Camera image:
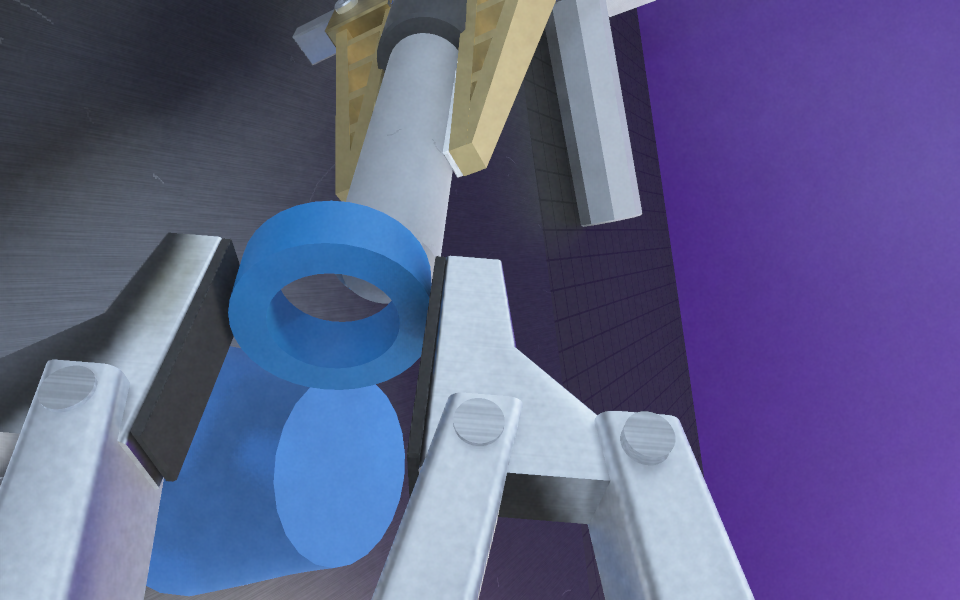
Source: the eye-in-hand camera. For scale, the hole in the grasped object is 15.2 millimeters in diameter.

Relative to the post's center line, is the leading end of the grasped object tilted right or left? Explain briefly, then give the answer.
Leading end at (338, 278)
10 mm back along its center line: (333, 333)
If it were straight, that would be at (321, 341)
The difference has a component of 10.0 px right
At about 8.88 px/mm, that's 10.0 / 8.88 = 1.1 mm
Its back end leans asin(1.1 / 10) = 6° that way, so its leading end points left
So: left

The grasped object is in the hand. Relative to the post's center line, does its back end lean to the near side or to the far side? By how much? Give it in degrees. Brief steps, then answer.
If it were straight, the grasped object would be seen about 49° from end-on
It's seen about 40° from end-on
Its back end leans 49 - 40 = 9° to the near side, so its leading end points to the far side
So: near side, 9°
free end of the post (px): (382, 277)
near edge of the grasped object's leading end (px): (353, 201)
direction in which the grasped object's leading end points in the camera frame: [-0.10, -0.66, 0.74]
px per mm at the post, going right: 7.7
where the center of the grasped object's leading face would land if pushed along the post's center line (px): (342, 264)
